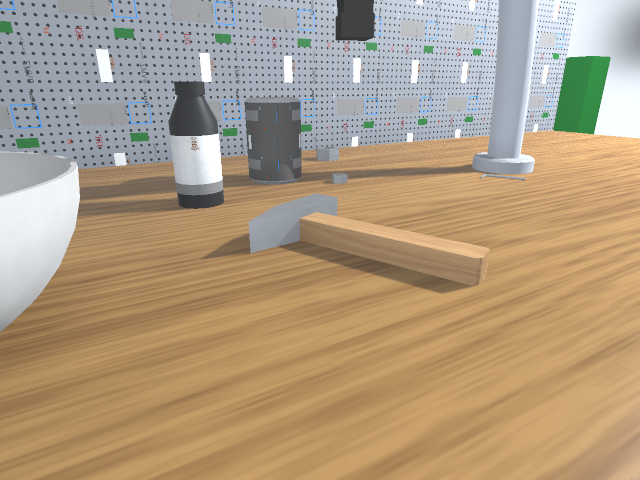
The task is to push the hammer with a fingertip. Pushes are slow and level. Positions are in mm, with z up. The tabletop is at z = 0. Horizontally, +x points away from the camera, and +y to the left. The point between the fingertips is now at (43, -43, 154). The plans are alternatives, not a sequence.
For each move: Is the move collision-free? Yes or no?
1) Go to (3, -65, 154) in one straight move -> Yes
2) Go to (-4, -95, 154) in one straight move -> Yes
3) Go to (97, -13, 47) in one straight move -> Yes
